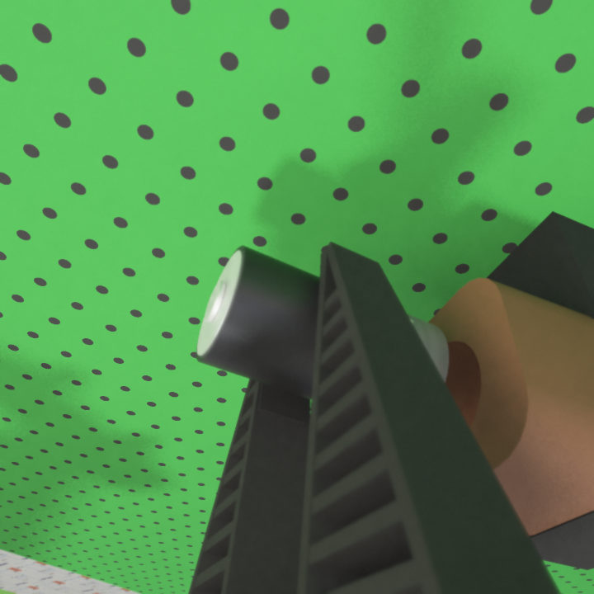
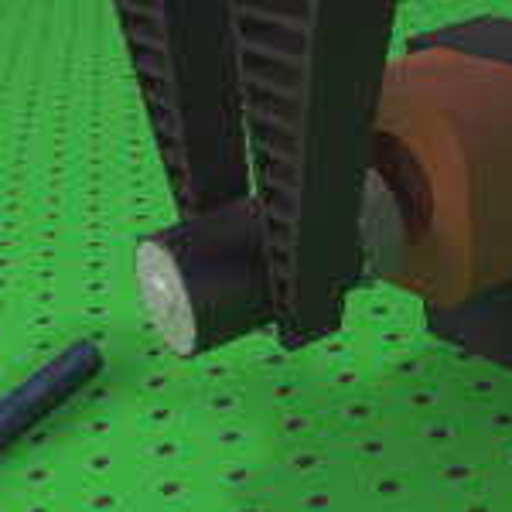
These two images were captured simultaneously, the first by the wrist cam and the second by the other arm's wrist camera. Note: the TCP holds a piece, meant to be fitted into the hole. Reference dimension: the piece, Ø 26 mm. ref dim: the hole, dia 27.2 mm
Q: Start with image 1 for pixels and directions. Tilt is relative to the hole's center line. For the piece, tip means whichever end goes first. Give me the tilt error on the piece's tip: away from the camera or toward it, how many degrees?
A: Away from the camera, 4°
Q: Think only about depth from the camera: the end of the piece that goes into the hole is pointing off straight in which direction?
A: Away from the camera
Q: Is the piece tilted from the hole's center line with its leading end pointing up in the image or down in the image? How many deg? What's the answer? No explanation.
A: down, 3°
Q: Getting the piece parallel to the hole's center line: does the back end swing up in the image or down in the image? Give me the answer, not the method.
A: down
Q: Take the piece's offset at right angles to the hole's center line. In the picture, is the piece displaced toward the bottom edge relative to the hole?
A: No
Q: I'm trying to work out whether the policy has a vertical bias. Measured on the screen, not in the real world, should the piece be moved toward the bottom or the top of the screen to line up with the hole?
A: Bottom
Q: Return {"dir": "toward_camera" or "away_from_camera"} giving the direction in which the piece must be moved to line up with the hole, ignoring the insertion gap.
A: {"dir": "toward_camera"}
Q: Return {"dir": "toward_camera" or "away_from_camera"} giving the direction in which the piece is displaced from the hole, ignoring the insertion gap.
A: {"dir": "away_from_camera"}
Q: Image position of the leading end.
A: [413, 375]
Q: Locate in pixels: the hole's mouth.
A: [443, 396]
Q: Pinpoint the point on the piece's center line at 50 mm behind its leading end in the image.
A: [218, 302]
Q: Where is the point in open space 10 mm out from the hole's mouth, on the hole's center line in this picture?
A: [406, 385]
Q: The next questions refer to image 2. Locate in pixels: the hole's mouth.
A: [389, 189]
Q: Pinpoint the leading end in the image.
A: [368, 218]
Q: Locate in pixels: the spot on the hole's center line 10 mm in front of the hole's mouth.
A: [355, 204]
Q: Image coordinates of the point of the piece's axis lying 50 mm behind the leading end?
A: [163, 298]
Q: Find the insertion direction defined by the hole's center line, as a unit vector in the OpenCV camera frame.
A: [0.65, -0.39, 0.65]
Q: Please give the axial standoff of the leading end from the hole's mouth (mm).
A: 7.2 mm
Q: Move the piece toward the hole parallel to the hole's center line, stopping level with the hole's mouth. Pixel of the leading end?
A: [393, 207]
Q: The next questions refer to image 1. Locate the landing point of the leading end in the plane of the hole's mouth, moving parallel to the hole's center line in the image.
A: [439, 383]
